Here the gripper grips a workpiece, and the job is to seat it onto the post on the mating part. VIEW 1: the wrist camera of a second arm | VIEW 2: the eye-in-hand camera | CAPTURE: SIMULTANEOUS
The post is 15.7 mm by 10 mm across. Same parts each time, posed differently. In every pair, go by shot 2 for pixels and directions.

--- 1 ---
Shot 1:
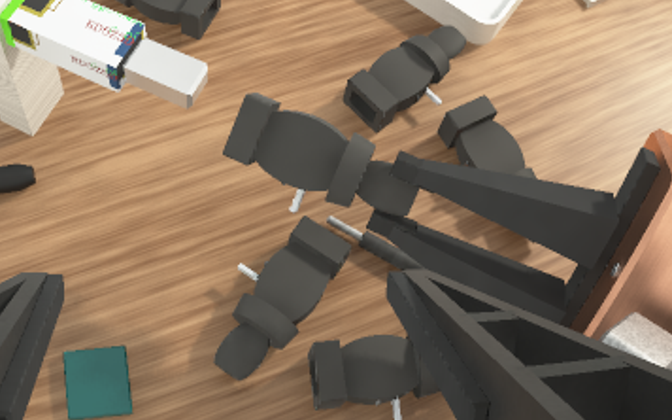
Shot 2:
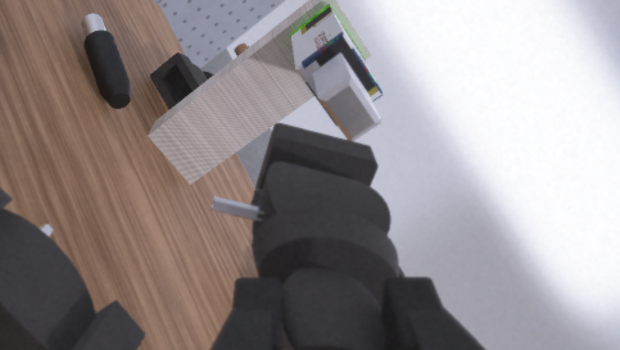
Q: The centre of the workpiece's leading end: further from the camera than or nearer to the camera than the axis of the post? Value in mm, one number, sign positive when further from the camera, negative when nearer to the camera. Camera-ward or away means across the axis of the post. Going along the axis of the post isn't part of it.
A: 5.9
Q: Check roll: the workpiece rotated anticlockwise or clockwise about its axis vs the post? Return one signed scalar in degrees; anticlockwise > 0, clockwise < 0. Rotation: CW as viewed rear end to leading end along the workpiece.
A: 38.2

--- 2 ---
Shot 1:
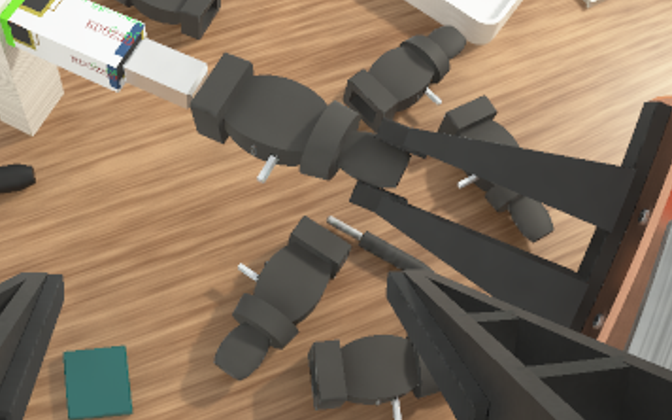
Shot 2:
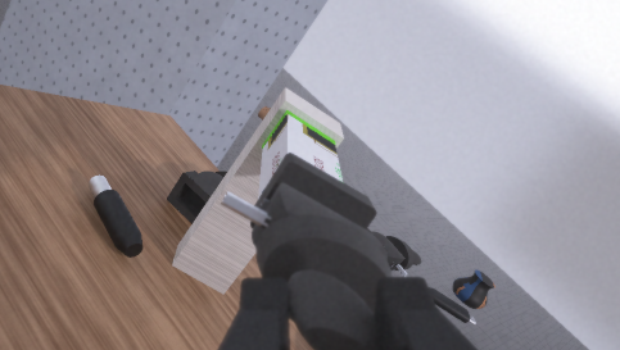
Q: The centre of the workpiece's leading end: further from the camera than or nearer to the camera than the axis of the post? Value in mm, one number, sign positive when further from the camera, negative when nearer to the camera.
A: -15.8
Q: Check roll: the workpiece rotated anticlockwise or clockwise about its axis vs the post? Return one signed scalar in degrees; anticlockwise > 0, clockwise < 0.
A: 3.1

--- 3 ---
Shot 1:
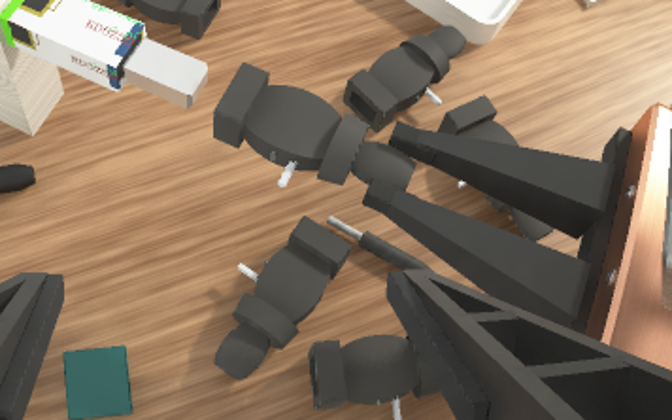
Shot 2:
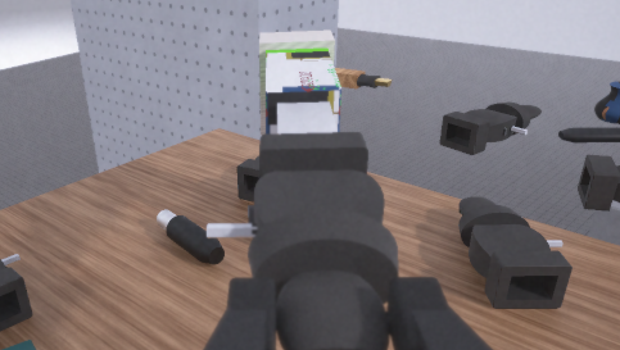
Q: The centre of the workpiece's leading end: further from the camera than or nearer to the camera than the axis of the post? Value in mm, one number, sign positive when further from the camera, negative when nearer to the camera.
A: 0.0
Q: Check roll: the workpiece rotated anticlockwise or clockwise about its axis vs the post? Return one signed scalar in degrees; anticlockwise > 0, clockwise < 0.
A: 0.0
